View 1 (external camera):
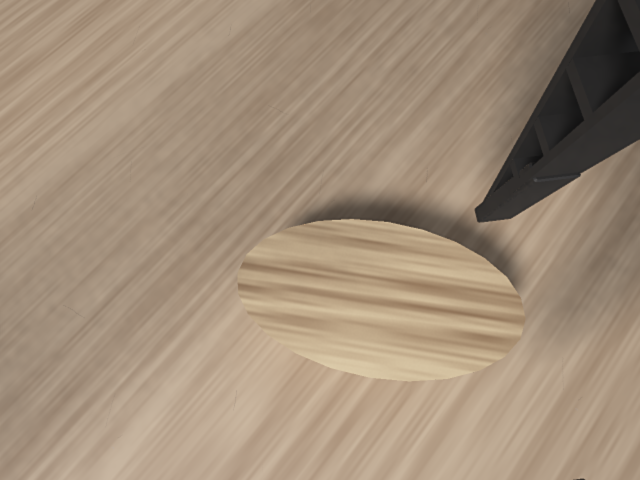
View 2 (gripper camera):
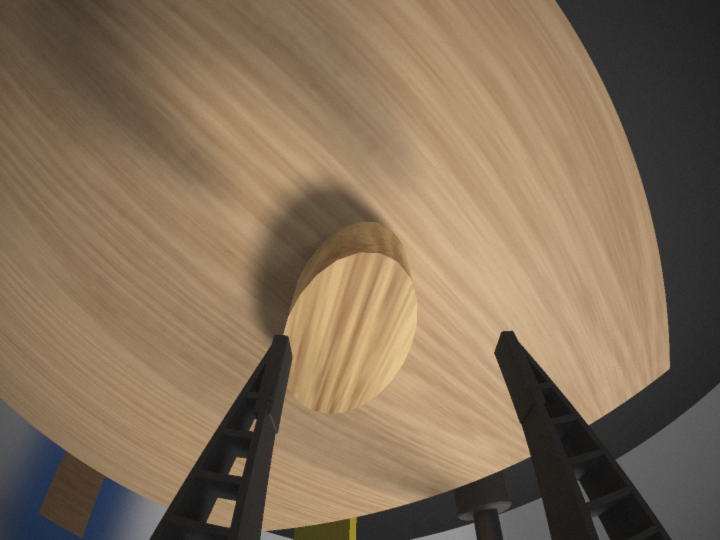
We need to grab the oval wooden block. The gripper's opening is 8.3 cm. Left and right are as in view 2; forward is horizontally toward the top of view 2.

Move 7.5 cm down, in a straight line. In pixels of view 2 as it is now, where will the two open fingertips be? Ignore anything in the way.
(313, 252) and (455, 252)

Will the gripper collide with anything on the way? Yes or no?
Yes

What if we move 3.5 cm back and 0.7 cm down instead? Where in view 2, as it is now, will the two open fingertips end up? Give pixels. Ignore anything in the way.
(303, 386) and (473, 382)

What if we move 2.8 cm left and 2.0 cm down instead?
(239, 312) and (424, 312)

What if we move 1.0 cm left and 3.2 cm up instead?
(249, 412) and (497, 409)
